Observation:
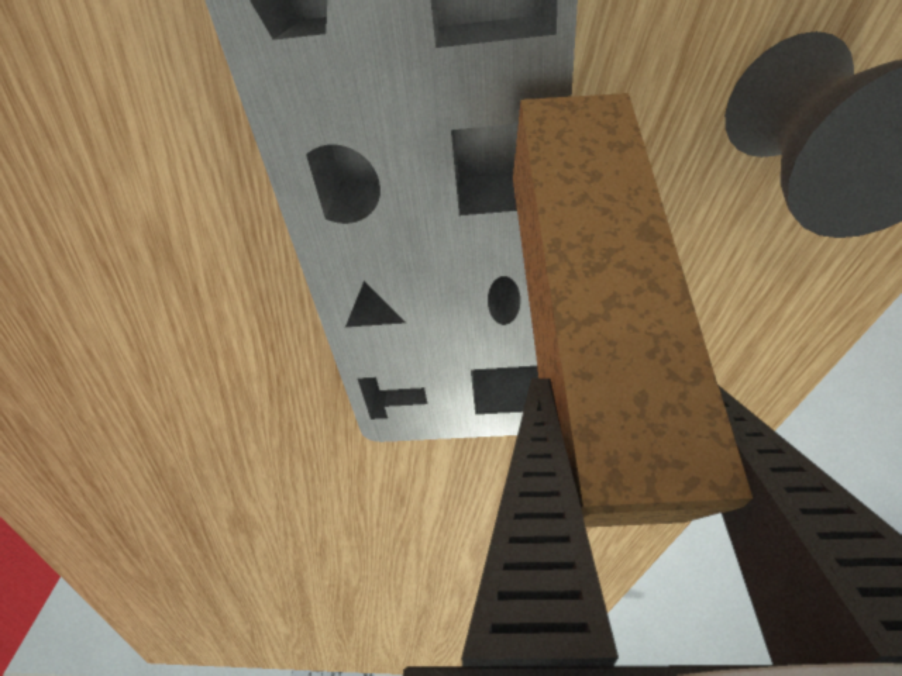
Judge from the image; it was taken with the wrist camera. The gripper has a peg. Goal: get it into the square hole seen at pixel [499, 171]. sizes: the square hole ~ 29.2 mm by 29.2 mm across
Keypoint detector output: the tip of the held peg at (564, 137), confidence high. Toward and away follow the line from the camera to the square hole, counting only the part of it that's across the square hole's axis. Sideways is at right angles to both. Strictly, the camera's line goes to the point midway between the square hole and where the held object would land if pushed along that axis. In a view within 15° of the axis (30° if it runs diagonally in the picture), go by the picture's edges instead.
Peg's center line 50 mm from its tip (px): (593, 278)
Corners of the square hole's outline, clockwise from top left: (450, 130), (546, 120), (543, 208), (459, 215)
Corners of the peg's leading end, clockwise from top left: (524, 100), (622, 94), (599, 168), (516, 173)
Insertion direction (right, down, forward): [0.01, -0.67, 0.75]
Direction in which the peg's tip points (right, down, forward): [-0.04, -0.89, 0.45]
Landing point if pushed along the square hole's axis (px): (561, 128)
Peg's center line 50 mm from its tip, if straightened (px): (602, 218)

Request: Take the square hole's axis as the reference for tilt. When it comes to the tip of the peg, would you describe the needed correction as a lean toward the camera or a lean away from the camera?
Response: Away

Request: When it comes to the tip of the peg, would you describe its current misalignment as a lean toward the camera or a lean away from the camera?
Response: Toward

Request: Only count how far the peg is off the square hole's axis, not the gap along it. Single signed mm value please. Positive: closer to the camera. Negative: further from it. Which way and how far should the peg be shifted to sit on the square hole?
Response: -6

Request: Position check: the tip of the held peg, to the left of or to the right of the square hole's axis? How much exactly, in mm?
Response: Right, 22 mm

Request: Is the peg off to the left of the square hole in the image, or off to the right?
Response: It's off to the right.

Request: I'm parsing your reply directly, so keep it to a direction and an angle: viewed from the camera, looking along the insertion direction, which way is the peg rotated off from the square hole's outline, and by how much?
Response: clockwise 3°

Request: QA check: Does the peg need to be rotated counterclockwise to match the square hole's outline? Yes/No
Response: Yes

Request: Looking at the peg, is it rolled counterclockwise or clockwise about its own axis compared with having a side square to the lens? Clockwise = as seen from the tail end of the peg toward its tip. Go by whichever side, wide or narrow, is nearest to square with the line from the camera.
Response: Clockwise
